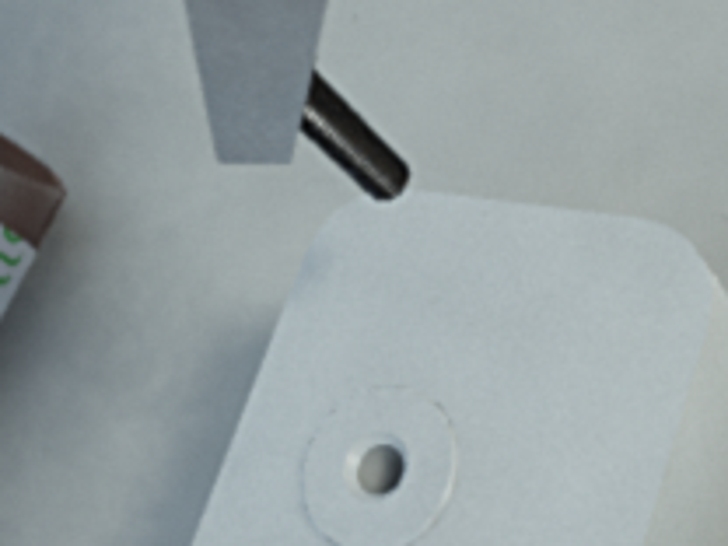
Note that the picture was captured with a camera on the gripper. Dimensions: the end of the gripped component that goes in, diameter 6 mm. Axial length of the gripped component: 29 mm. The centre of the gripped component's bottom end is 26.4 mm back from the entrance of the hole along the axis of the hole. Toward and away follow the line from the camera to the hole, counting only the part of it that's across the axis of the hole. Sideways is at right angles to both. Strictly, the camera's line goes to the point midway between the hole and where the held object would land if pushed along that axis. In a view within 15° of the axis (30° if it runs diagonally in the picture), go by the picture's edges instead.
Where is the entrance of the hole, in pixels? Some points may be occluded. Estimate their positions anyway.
x=375, y=466

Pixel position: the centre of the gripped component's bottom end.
x=389, y=180

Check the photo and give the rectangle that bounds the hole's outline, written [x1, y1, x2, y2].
[352, 441, 399, 492]

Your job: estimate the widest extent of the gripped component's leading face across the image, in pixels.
49

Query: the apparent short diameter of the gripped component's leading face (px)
37

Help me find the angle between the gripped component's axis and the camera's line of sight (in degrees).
40

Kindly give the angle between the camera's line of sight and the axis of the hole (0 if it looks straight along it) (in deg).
33

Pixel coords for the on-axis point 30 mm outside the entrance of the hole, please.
x=249, y=390

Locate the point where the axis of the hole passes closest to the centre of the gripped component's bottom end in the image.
x=266, y=400

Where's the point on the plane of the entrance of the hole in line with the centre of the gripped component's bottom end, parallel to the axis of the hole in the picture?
x=481, y=270

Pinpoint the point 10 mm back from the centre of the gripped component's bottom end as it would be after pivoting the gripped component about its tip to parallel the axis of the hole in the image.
x=347, y=139

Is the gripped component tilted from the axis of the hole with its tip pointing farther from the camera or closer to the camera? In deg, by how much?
1° farther

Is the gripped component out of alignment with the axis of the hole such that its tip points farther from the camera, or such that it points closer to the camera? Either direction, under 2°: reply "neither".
neither
